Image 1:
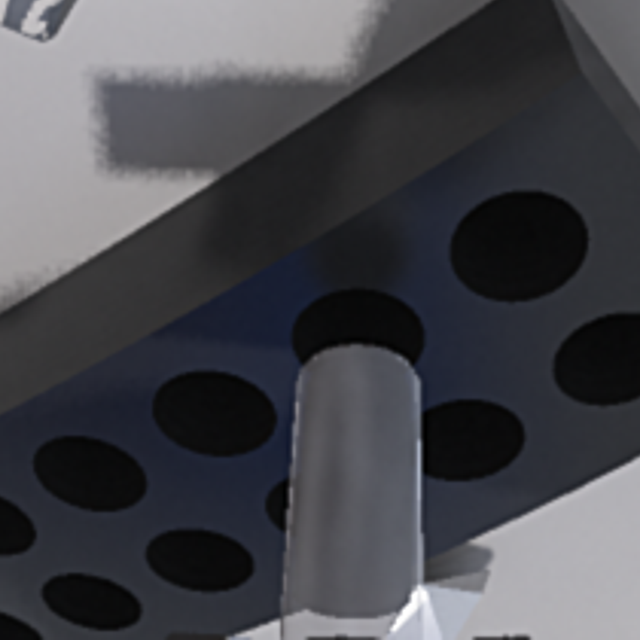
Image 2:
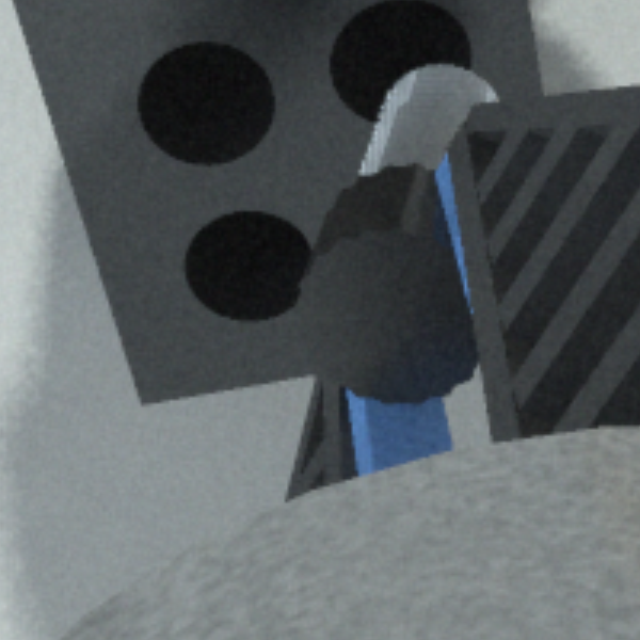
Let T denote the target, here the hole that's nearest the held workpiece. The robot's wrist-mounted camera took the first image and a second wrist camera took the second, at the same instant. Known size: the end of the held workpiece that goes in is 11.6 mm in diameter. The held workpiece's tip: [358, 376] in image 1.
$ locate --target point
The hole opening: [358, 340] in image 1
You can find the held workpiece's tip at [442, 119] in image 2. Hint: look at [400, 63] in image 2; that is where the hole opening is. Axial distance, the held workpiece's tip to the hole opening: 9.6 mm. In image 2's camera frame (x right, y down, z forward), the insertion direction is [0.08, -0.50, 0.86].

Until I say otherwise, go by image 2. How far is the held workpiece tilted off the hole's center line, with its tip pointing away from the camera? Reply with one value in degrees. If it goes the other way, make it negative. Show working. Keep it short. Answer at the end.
Tip at [442, 119]
30 mm back along its center line: [411, 247]
If it were straight, that would be at [481, 285]
The difference has a component of 46.5 px towards the camera
At about 10.63 px/mm, that's 46.5 / 10.63 = 4.4 mm
Its rear end leans asin(4.4 / 30) = 8° that way, so its tip points away from the camera
So: 8

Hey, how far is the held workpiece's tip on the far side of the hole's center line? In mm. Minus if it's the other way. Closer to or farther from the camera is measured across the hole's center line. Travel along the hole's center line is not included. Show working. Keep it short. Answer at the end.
Image 2: tip at [442, 119], hole at [400, 63]
Image 1: tip at [358, 376], hole at [358, 340]
Let g be the gap along the axis, d the offset away from image 2's camera, and s the offset to the right in image 2
s ≈ 2.8 mm
In image 2 it looks 6.0 mm out along the axis: 0.42 g + 0.91 d - 0.02 s = 6.0
In image 1 it looks 3.6 mm out along the axis: 0.66 g - 0.46 d - 0.6 s = 3.6
Solving: g = 9.6 mm, d = 2.2 mm
So: 2.2

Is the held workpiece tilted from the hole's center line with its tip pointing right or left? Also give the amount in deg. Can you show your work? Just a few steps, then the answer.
Tip at [442, 119]
30 mm back along its center line: [411, 247]
If it were straight, that would be at [481, 285]
The difference has a component of 60.8 px left
At about 12.77 px/mm, that's 60.8 / 12.77 = 4.8 mm
Its rear end leans asin(4.8 / 30) = 9° that way, so its tip points right
So: Right, 9 degrees

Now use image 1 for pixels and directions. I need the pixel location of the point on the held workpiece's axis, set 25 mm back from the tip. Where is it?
[352, 611]

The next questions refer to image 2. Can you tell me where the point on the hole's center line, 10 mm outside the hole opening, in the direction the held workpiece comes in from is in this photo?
[409, 107]

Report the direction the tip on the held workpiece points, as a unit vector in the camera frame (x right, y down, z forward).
[0.27, -0.40, 0.88]

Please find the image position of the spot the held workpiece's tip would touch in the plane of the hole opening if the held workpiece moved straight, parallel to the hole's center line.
[432, 76]

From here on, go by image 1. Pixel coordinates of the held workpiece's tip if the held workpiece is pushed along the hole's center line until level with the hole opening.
[358, 314]
